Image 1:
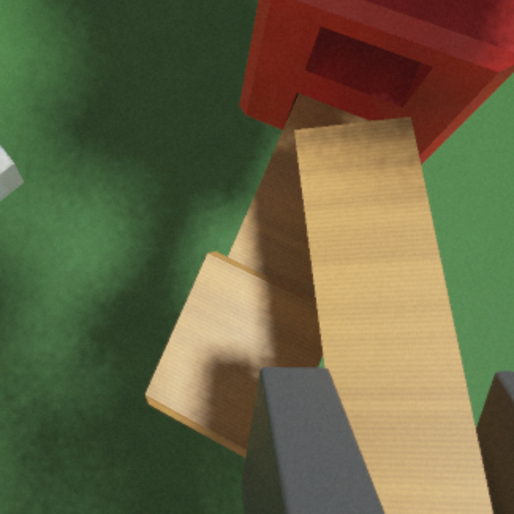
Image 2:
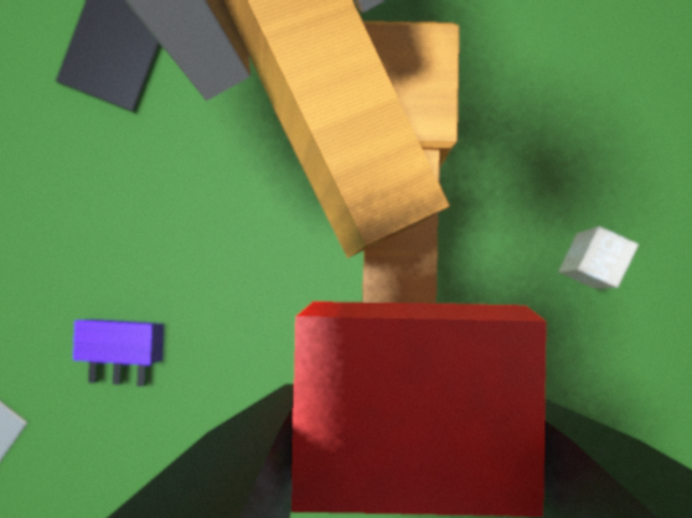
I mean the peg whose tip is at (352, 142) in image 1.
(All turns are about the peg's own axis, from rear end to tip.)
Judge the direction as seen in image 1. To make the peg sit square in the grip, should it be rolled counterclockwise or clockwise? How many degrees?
Clockwise, 20.7°

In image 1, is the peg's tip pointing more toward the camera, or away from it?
Away

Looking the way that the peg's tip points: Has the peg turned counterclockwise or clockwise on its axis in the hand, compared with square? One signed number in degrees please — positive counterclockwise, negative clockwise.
20.7

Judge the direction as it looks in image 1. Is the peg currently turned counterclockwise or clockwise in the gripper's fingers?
Counterclockwise
